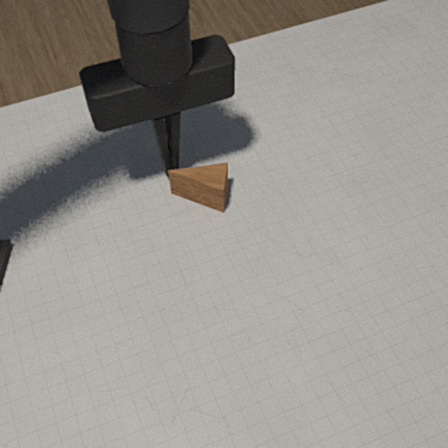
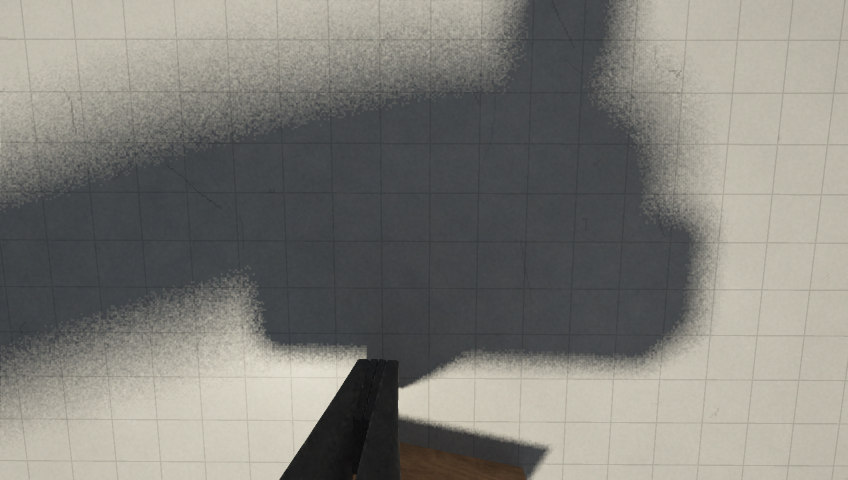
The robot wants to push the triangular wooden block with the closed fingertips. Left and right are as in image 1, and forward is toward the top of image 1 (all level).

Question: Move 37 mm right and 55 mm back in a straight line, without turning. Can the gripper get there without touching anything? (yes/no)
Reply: no
